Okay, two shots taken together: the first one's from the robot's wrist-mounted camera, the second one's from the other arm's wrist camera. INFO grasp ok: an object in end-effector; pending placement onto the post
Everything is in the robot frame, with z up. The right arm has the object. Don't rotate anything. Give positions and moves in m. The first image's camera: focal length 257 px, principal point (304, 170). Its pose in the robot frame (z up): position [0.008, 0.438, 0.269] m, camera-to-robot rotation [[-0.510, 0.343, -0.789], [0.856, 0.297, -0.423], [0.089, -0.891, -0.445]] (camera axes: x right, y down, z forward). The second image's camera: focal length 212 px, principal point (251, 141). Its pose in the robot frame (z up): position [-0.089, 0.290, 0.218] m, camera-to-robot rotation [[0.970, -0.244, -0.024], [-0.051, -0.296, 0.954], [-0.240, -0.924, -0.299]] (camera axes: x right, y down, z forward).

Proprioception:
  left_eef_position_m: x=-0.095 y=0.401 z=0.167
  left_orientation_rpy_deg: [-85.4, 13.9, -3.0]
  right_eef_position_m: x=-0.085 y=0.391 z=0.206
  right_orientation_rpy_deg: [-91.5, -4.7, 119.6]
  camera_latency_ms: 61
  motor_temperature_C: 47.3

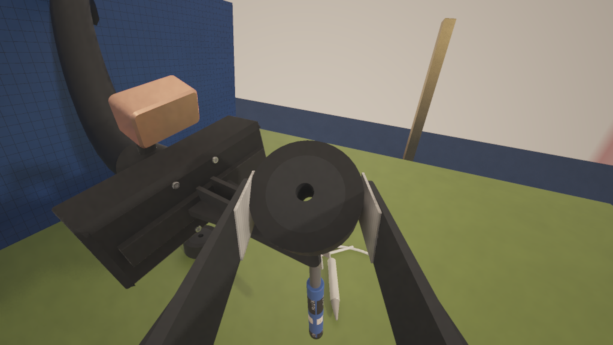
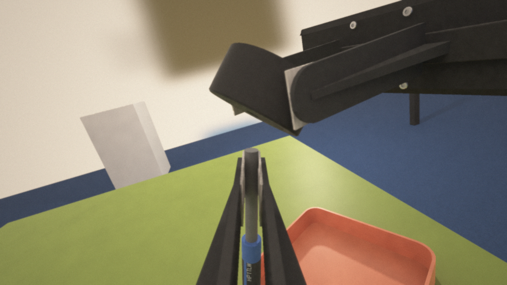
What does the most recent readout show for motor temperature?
47.3 C

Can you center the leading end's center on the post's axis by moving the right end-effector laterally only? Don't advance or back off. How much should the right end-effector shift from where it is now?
x=-0.001 y=0.002 z=0.000

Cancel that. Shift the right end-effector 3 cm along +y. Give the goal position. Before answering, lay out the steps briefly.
Now at x=-0.085 y=0.391 z=0.206
Move by x=0.000 y=0.030 z=0.000
x: -0.085 + 0.000 = -0.085
y: 0.391 + 0.030 = 0.421
z: 0.206 + 0.000 = 0.206
Answer: x=-0.085 y=0.421 z=0.206
